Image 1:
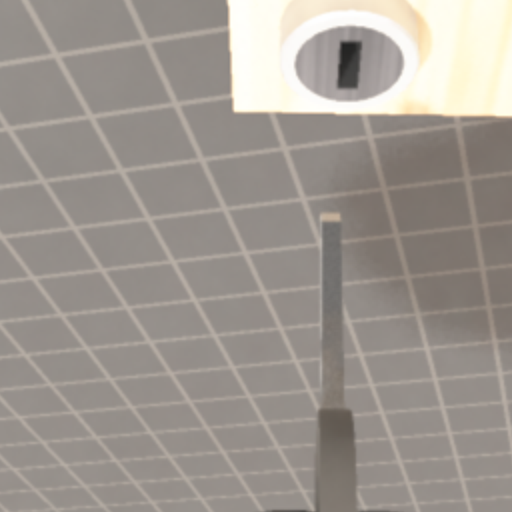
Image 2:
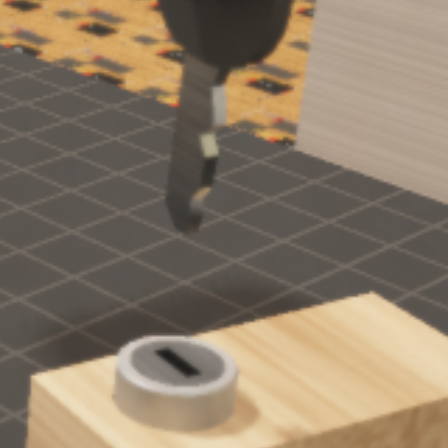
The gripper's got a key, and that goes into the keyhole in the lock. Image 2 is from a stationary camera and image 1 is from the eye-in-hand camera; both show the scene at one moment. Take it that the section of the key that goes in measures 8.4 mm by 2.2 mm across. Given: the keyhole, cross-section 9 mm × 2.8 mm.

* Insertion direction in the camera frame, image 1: [0.02, -0.77, 0.63]
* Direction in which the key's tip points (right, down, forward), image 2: [-0.01, 0.86, 0.52]
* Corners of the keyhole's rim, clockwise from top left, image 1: [340, 40], [362, 40], [357, 88], [336, 88]
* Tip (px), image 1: [329, 219]
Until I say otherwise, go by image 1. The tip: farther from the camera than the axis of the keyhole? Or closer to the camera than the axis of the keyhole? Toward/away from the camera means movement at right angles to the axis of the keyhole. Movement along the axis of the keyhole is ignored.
Farther
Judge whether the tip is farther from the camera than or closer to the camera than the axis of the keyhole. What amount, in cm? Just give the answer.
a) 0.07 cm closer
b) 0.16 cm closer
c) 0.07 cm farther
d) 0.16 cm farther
d
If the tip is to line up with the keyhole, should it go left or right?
Right
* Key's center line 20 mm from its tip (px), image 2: [204, 98]
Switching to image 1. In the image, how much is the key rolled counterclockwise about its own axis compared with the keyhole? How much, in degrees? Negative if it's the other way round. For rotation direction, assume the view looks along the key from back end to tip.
0
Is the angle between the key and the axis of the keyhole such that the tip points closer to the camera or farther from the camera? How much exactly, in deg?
2 degrees closer
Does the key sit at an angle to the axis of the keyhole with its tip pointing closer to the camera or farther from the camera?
Closer
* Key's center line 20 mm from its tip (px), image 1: [331, 376]
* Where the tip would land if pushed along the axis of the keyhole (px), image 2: [169, 371]
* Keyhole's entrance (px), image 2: [177, 362]
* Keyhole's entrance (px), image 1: [349, 65]
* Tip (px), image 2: [185, 229]
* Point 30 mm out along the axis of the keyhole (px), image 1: [354, 258]
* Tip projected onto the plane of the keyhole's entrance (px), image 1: [328, 74]
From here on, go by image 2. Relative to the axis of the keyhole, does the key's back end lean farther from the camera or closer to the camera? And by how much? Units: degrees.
1 degree closer
